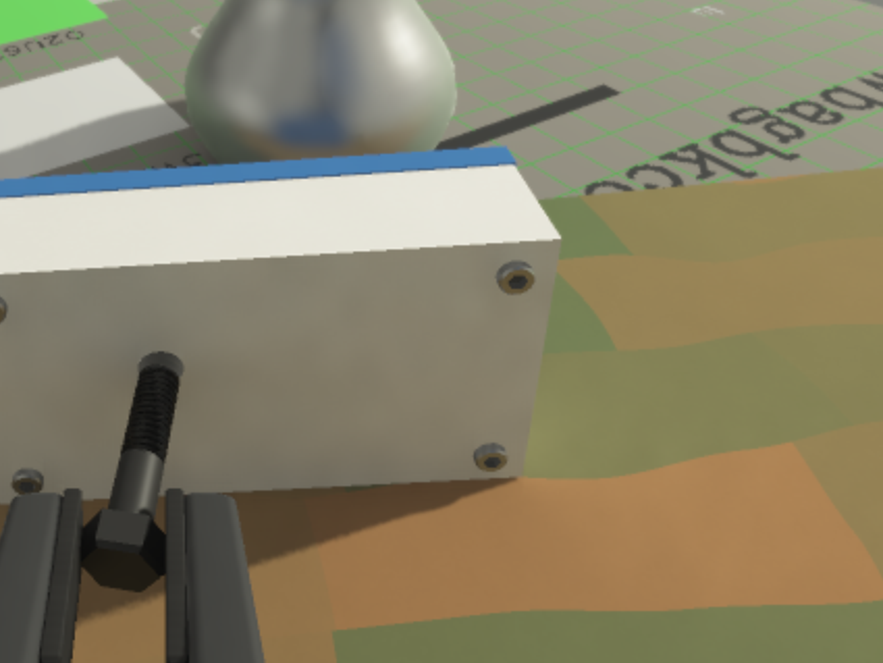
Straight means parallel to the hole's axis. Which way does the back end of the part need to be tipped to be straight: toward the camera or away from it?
The back end needs to be tipped toward the camera.
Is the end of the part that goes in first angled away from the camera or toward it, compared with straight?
toward
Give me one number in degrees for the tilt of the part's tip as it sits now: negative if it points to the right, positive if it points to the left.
-9°
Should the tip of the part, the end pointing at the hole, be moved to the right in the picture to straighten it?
No
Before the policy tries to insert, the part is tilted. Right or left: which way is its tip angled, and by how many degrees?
Right, 9 degrees
